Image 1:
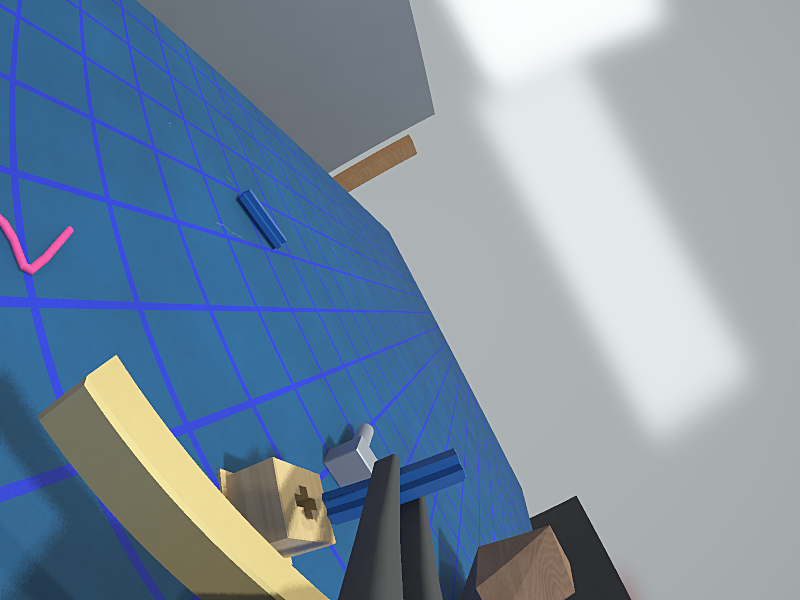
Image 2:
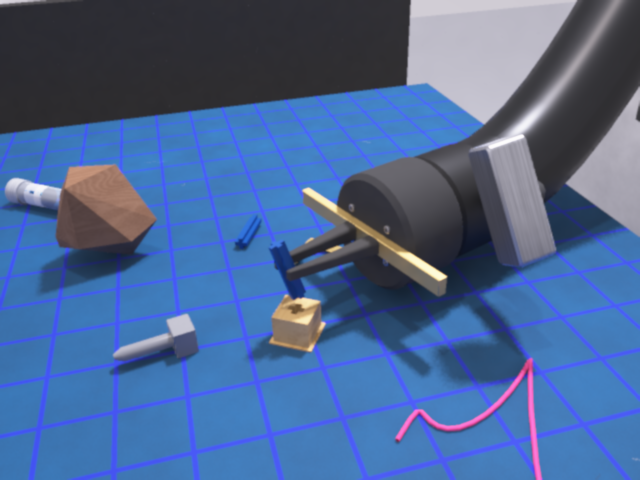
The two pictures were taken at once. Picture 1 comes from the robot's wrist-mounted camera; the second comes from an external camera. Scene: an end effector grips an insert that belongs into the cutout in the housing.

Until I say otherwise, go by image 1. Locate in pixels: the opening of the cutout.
[305, 502]
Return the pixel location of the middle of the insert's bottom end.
[328, 509]
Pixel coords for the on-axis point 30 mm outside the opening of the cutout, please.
[402, 463]
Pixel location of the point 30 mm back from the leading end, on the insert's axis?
[435, 473]
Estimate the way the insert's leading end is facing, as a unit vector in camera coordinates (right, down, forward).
[-0.94, 0.31, -0.13]
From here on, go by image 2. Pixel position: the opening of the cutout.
[296, 308]
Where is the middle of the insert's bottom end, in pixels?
[298, 295]
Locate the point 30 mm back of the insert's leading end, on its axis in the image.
[280, 254]
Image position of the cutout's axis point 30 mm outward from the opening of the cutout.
[293, 266]
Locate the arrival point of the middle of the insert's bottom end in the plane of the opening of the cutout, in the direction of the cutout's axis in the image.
[299, 304]
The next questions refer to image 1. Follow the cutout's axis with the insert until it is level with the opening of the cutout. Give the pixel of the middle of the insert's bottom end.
[308, 516]
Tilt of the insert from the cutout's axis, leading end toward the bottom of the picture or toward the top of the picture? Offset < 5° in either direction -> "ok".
ok
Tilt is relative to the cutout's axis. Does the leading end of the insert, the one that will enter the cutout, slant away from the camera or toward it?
toward
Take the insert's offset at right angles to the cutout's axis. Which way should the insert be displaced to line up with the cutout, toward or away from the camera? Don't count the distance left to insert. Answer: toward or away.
away
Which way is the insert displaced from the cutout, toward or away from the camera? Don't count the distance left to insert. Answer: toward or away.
toward
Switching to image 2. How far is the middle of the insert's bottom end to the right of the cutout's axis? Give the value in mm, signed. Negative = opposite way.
2.0
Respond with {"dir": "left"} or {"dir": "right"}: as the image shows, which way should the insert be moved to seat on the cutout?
{"dir": "left"}
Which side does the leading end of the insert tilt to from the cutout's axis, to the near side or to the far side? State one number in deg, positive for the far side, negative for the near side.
-5
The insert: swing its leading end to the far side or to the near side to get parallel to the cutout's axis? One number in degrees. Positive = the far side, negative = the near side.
5
